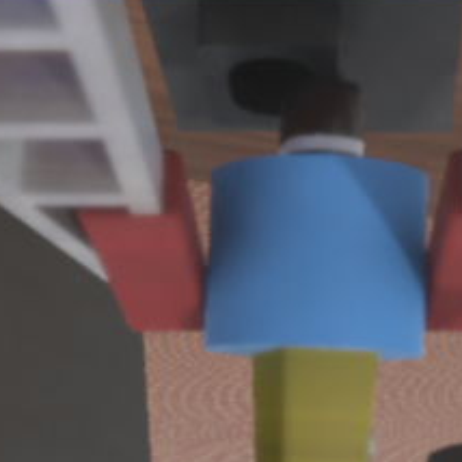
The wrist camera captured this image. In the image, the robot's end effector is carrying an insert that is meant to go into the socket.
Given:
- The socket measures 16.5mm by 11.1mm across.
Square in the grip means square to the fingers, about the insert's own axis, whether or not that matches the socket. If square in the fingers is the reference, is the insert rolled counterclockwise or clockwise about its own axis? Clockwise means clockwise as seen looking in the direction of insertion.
Clockwise

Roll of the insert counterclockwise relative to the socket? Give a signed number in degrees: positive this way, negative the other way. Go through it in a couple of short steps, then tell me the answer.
Across its tip, its midline runs from (290, 88) to (354, 93)
Matched to the socket, that would run from (289, 90) to (355, 91)
So it's rolled about 15° clockwise
Answer: -15

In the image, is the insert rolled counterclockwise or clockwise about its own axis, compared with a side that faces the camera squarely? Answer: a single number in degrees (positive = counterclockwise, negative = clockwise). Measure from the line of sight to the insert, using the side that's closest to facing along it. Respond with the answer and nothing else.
-13

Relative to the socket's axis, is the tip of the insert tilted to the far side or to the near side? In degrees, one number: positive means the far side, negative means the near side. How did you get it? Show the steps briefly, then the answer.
If it were straight, the insert would be seen about 64° from end-on
It's seen about 76° from end-on
Its back end leans 76 - 64 = 12° to the far side, so its tip points to the near side
Answer: -12

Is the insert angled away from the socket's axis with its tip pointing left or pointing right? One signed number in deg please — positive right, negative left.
1

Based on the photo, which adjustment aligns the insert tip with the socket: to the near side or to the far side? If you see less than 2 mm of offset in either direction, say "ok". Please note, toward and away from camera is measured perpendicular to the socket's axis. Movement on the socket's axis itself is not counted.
Far side
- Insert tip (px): (322, 90)
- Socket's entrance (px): (272, 88)
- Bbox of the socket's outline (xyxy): [227, 57, 317, 116]
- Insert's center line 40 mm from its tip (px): (310, 410)
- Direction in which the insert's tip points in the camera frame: [0.04, -1.00, 0.05]
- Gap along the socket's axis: 1.6 mm
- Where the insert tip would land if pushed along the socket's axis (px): (322, 79)
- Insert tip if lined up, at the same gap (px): (272, 99)
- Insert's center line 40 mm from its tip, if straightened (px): (316, 401)
